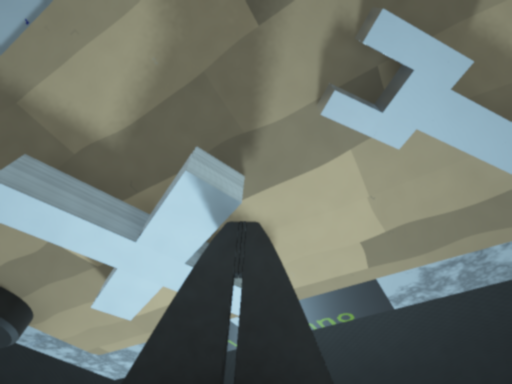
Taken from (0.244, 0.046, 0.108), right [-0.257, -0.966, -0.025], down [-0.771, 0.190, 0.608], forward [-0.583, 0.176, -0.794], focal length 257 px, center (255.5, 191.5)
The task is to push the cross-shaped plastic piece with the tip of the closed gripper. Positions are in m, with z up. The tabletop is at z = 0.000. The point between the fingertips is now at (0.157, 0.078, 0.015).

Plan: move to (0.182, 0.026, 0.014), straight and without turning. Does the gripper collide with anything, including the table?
No
